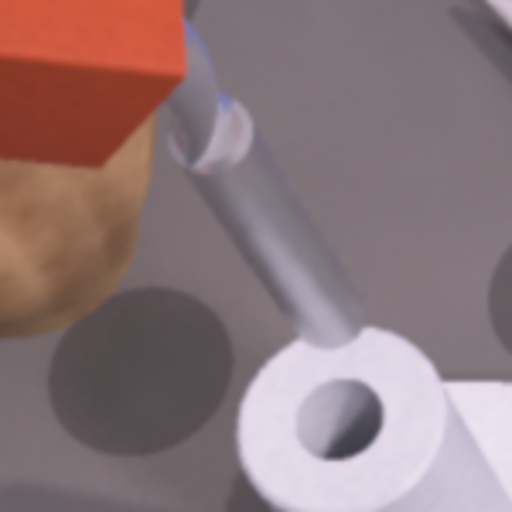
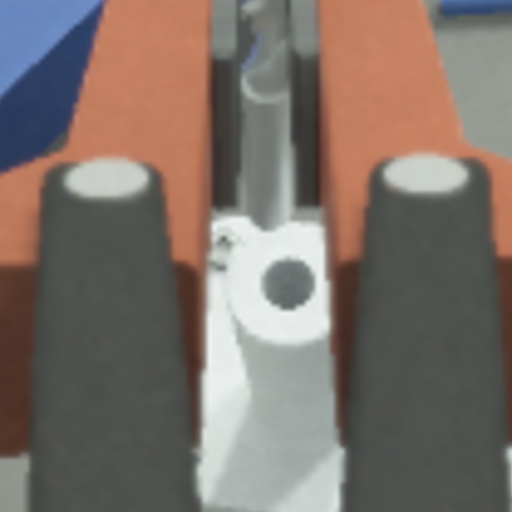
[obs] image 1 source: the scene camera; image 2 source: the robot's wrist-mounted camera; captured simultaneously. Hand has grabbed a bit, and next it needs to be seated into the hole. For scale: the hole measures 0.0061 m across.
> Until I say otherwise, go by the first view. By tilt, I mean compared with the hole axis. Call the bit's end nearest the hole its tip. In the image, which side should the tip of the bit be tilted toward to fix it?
Right
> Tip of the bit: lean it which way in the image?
Right
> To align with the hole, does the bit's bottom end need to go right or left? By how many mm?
3 mm left
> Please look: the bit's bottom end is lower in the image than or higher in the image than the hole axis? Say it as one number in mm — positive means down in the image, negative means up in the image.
-2
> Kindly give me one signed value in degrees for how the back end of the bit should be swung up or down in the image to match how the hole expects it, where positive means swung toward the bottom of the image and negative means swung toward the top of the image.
-4°
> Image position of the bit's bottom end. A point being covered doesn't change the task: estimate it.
[332, 317]
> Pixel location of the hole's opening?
[339, 419]
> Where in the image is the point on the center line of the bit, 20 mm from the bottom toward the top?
[251, 196]
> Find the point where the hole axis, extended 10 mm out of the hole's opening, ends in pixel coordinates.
[298, 357]
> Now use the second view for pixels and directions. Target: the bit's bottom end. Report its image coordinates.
[268, 211]
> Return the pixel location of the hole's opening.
[288, 283]
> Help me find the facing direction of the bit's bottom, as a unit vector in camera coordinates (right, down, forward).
[0.00, 0.57, 0.82]
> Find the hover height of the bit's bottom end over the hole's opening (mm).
13
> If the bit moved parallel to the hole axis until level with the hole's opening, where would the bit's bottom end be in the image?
[278, 257]
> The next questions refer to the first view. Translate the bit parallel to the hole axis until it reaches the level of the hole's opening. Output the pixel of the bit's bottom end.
[383, 398]
